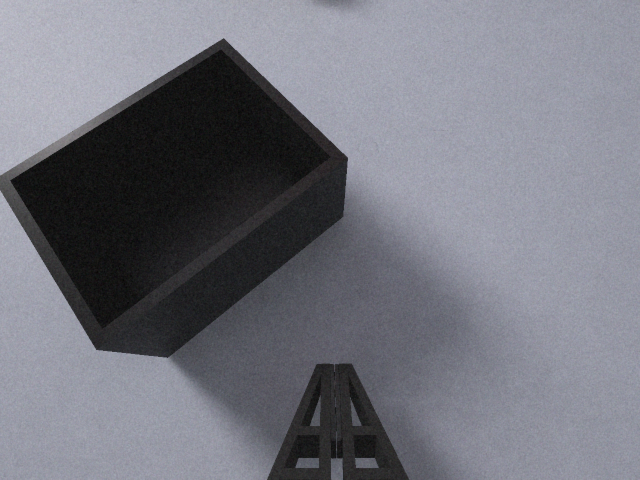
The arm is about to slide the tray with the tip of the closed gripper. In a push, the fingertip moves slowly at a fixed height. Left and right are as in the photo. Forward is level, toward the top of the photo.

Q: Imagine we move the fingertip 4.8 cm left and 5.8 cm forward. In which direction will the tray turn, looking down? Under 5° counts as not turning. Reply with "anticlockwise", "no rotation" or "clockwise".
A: no rotation
